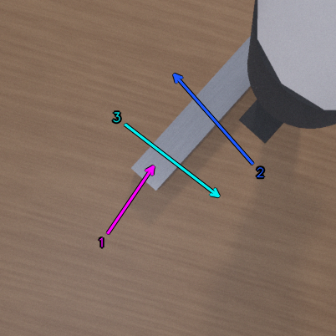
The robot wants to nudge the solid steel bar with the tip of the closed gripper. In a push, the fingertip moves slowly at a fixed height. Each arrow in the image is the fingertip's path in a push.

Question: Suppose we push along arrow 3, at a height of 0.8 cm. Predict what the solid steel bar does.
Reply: It slides, and turns counterclockwise by about 45° (seen from above).
